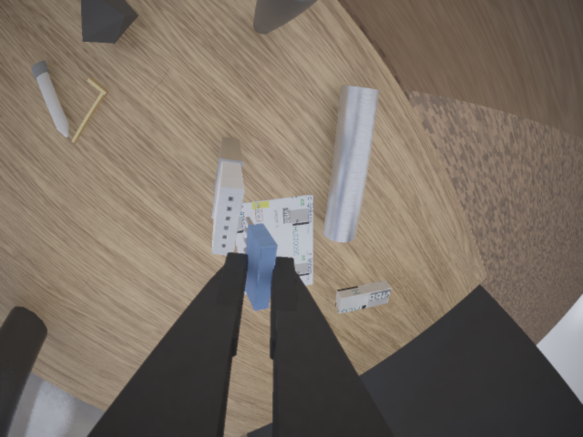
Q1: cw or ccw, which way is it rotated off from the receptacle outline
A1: ccw

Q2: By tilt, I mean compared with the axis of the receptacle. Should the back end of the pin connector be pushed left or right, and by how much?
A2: Left, 13.3°

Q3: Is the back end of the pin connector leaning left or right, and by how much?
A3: Right, 13.3°

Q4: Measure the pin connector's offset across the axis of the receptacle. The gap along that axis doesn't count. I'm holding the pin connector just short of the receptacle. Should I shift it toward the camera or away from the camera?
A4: I should shift it toward the camera.

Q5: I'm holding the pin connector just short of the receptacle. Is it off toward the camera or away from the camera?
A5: It's off away from the camera.

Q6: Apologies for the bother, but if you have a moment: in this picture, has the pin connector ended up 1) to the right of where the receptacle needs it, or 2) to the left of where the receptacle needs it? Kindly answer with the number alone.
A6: 1

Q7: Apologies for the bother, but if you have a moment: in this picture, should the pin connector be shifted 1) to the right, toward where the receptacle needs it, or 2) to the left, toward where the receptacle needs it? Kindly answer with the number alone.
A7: 2

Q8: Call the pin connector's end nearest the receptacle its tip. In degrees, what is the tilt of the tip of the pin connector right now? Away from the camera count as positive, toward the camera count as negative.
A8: -4.9°

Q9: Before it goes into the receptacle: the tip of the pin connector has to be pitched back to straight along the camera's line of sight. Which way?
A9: Away from the lens

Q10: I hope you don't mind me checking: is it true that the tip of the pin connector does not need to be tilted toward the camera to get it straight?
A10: Yes
